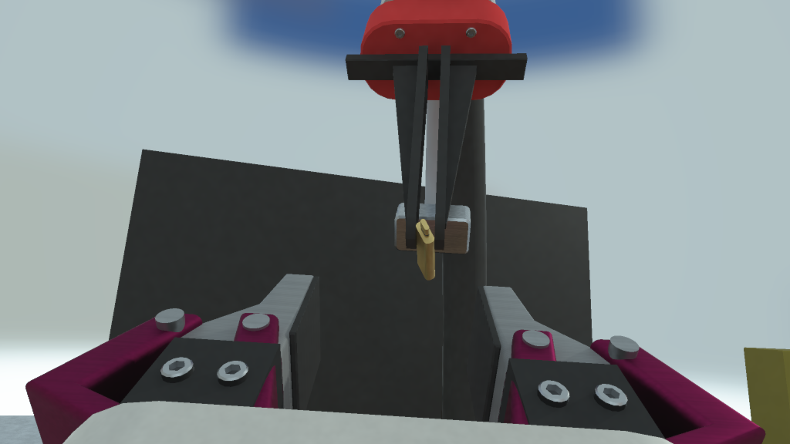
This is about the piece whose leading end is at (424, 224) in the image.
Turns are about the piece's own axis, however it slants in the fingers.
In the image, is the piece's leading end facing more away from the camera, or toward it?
toward
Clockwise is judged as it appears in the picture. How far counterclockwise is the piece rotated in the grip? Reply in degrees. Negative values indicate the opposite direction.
28
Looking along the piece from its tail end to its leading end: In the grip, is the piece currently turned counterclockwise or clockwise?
clockwise
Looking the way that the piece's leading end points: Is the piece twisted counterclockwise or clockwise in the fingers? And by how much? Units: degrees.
clockwise, 28°
